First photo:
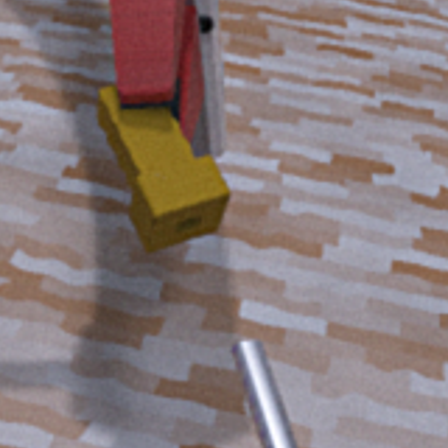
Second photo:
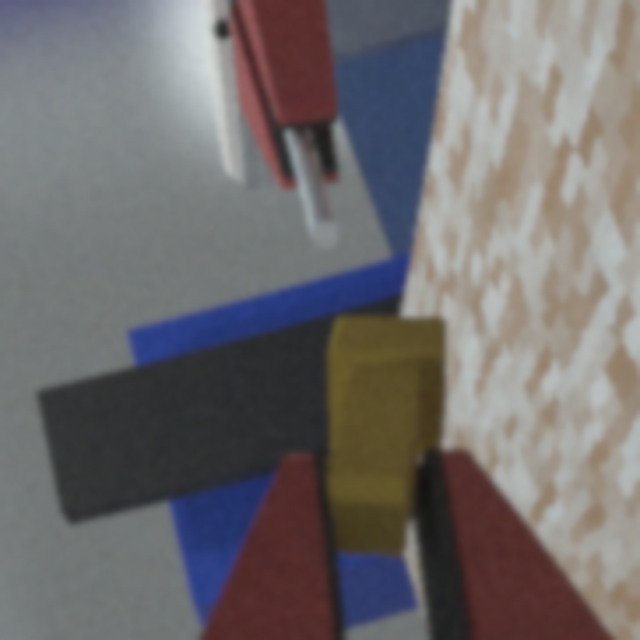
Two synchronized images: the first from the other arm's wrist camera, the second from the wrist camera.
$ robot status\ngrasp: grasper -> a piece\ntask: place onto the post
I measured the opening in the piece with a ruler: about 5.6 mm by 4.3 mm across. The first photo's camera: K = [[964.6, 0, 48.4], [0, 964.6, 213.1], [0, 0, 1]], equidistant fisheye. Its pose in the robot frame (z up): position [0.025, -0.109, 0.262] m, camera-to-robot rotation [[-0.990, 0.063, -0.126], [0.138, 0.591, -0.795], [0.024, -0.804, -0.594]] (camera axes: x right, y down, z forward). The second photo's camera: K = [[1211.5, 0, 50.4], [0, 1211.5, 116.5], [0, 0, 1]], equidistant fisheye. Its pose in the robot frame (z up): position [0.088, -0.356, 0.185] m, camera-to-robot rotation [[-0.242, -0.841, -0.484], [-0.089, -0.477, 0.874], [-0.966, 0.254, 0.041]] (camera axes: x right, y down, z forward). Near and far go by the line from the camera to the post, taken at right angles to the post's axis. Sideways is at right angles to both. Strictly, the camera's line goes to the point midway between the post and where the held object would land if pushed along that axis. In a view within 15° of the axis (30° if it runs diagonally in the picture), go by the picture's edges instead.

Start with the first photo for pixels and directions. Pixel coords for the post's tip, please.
(247, 348)
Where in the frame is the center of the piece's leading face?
(188, 224)
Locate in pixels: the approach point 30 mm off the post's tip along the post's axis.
(202, 218)
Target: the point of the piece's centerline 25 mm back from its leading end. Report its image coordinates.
(135, 120)
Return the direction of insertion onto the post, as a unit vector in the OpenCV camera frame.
[0.13, 0.69, -0.71]
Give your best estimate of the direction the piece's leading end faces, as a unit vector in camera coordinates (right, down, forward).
[0.35, 0.81, -0.47]
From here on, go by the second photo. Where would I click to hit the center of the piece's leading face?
(392, 368)
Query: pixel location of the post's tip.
(325, 234)
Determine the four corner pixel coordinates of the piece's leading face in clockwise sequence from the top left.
(336, 315), (447, 315), (445, 419), (339, 417)
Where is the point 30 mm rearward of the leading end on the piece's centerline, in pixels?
(368, 507)
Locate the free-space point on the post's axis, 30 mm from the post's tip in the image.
(358, 367)
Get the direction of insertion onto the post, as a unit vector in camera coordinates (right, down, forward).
[0.03, -0.51, 0.86]
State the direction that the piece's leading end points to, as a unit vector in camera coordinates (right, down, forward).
[0.32, -0.33, 0.89]
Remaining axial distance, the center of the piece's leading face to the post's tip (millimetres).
32.8 mm
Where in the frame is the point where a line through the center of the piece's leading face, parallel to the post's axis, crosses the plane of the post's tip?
(350, 222)
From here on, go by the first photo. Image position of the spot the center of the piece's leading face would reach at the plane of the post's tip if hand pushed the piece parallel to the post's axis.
(235, 364)
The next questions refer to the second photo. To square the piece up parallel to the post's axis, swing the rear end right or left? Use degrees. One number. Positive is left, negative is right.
-13
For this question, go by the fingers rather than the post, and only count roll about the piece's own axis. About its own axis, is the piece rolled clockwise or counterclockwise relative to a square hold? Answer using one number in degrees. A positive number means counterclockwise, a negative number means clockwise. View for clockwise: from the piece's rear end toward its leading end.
7
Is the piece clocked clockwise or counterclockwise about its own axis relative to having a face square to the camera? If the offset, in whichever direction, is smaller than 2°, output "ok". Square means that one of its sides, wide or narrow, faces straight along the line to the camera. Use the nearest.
counterclockwise
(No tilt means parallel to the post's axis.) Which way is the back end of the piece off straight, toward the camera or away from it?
Toward the camera, by 15°.
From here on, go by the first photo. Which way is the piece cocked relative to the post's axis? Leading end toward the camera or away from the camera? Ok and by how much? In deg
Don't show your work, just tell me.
away, 18°
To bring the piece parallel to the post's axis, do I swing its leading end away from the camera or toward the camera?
toward
